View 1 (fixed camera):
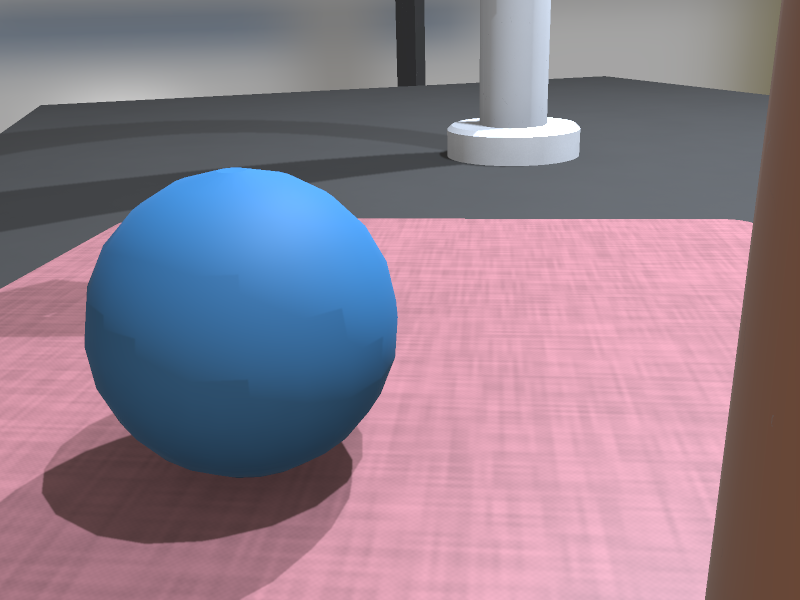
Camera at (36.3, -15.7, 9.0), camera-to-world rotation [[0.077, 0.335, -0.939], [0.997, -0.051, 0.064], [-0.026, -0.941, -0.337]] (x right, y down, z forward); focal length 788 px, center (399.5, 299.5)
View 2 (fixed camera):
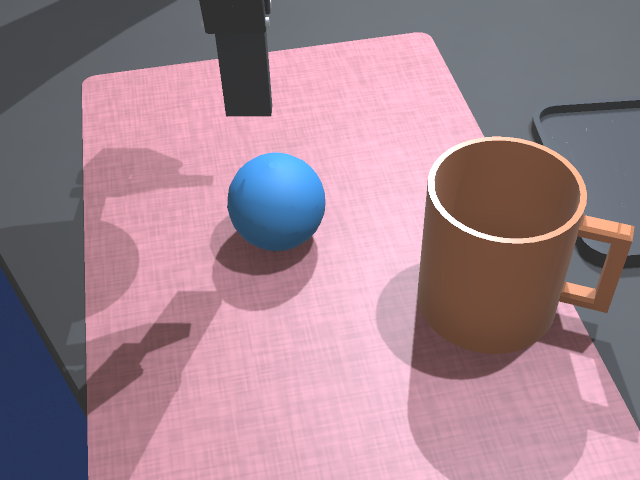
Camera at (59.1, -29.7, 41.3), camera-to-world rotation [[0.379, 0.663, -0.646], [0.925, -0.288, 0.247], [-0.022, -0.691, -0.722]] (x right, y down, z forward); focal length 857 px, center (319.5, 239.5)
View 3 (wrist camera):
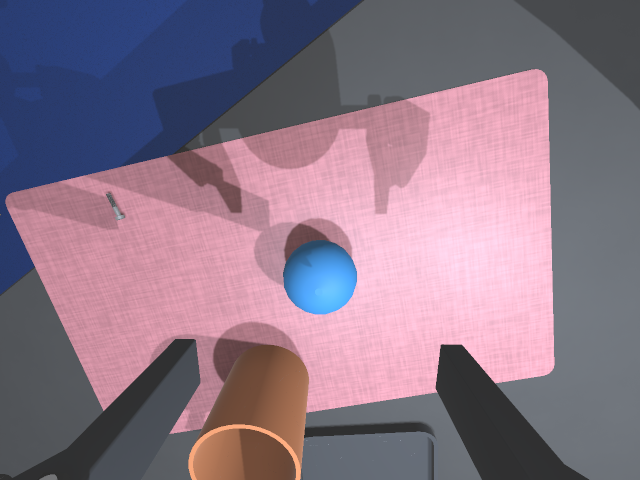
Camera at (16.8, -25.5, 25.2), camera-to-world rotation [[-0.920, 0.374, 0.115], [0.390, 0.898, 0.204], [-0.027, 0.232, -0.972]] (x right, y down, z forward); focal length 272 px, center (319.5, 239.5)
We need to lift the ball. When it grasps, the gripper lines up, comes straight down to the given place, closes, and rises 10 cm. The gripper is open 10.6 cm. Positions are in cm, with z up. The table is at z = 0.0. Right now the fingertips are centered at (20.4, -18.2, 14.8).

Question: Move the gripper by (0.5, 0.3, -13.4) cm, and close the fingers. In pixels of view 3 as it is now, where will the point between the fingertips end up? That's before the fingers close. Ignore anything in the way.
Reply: (318, 271)

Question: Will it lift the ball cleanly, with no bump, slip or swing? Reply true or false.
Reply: true
